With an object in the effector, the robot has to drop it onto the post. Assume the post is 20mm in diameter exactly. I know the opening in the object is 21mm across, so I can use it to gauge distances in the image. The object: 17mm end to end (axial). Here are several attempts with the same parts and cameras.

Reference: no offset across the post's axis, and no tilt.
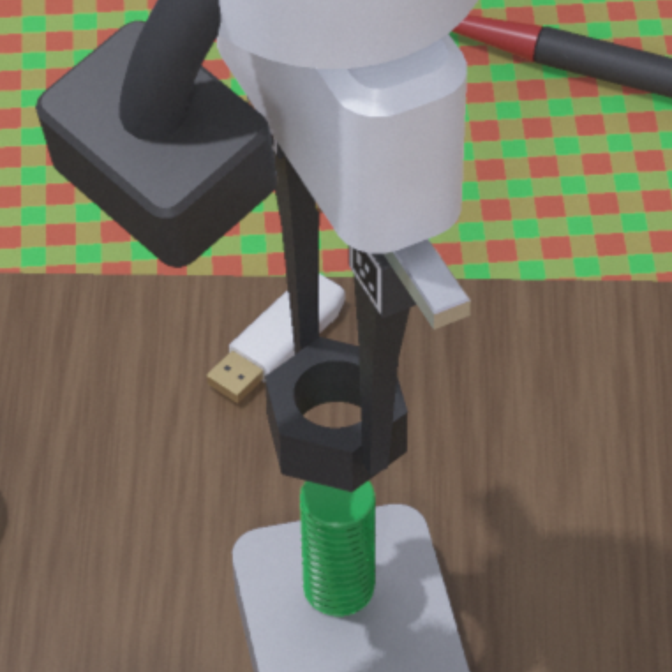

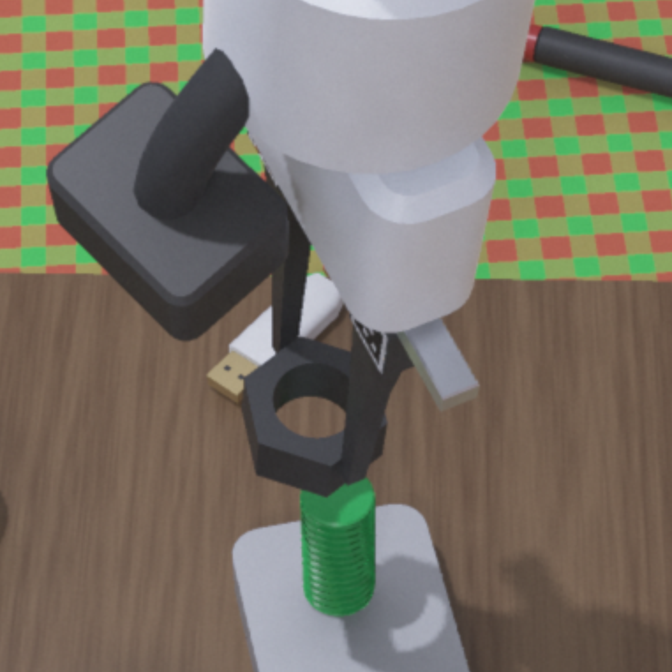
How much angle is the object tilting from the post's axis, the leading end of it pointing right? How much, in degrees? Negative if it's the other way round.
-4

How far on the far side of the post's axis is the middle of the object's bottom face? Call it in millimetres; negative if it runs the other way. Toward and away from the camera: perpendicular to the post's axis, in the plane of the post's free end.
-2.5

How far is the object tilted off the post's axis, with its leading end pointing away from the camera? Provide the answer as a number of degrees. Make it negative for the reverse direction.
9

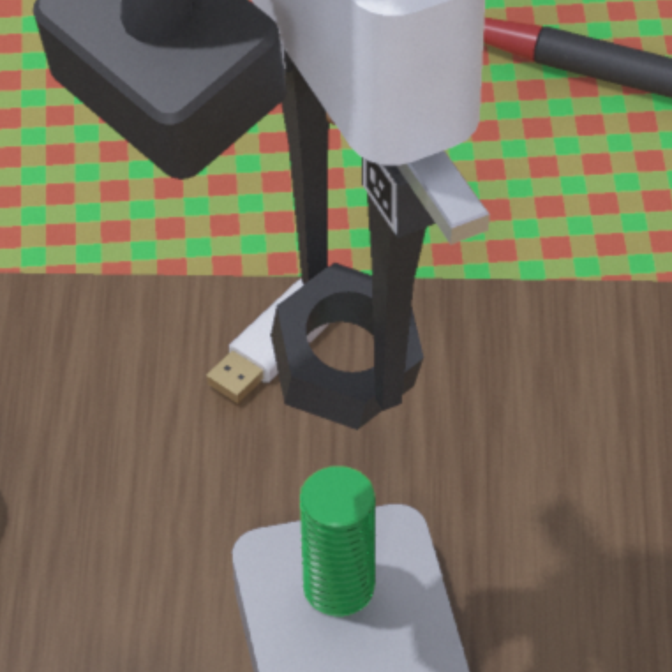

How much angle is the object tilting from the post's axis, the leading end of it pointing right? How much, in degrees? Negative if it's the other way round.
-7

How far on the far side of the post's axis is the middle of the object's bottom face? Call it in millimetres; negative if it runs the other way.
-0.9

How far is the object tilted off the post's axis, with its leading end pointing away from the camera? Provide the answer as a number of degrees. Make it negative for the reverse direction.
14

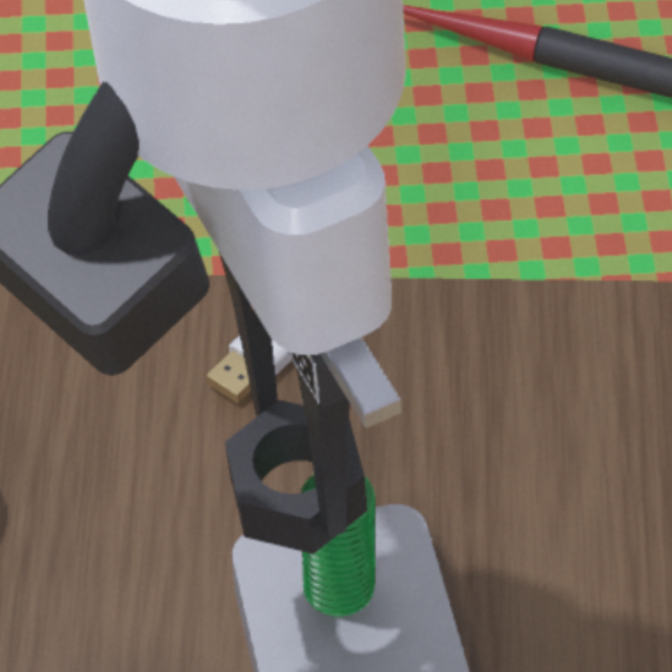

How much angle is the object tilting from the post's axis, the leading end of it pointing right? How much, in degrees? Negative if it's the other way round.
3

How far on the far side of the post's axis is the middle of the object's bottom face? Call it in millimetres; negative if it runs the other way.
-4.9

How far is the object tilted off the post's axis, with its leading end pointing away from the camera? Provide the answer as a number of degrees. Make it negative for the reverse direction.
3

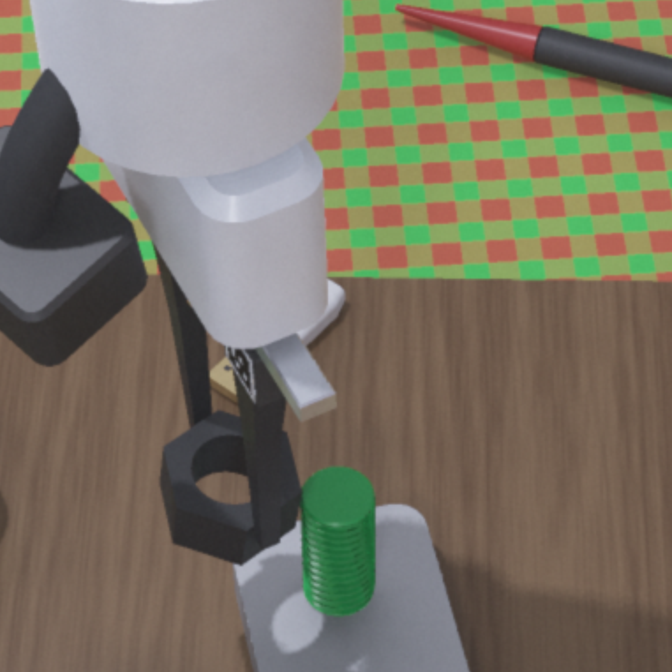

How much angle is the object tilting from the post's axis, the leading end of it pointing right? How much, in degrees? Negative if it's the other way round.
-7

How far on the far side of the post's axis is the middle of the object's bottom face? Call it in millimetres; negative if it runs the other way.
-4.2

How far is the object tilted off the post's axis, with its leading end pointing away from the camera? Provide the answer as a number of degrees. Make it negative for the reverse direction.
3

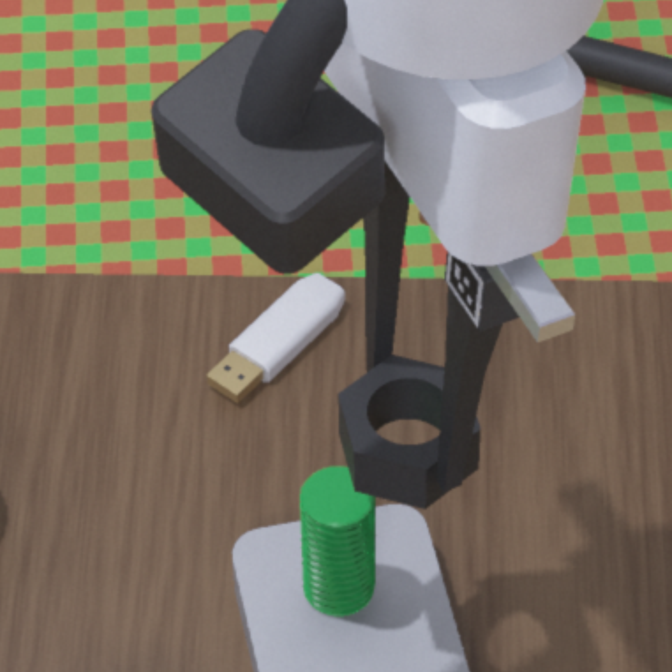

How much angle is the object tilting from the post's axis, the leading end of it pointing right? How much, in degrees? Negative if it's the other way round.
0

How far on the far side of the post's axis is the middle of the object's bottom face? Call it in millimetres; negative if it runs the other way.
-1.0

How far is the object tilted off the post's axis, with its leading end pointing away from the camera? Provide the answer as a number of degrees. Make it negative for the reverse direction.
0

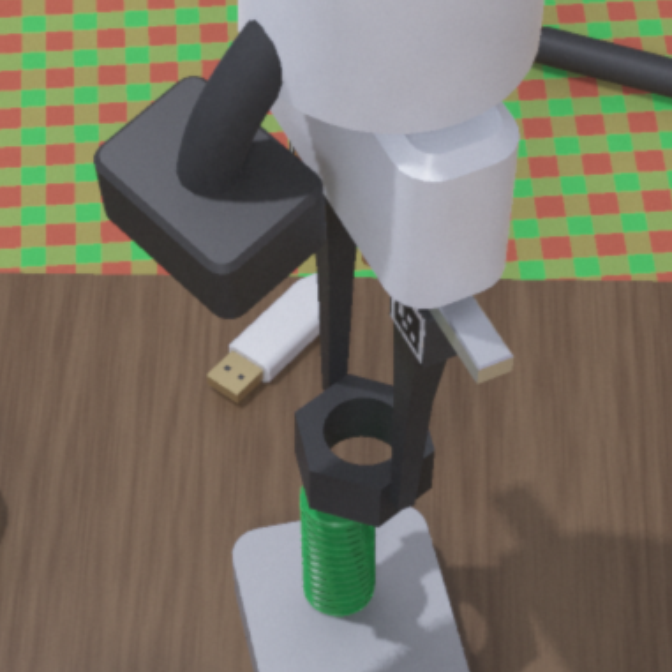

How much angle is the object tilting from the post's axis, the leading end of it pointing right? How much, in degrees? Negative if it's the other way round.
-2

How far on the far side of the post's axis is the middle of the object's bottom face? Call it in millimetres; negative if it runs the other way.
1.3

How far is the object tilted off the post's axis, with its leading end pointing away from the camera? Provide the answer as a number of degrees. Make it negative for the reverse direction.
1
